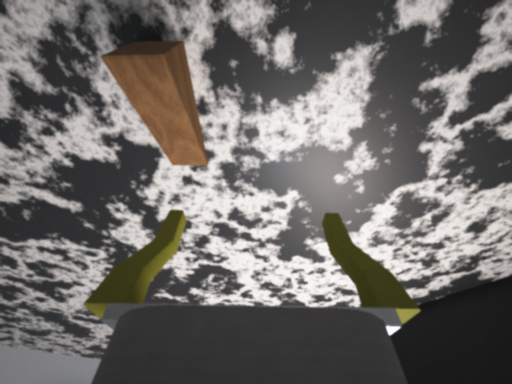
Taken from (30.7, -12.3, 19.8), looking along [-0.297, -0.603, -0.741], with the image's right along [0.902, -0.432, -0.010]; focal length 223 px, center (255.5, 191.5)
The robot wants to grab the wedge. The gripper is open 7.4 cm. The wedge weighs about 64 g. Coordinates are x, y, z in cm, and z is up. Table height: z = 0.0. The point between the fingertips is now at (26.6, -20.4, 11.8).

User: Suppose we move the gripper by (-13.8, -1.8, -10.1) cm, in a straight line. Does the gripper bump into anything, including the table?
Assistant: No.

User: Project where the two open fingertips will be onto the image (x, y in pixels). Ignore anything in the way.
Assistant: (116, 192) and (183, 194)

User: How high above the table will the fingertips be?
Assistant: 1.8 cm
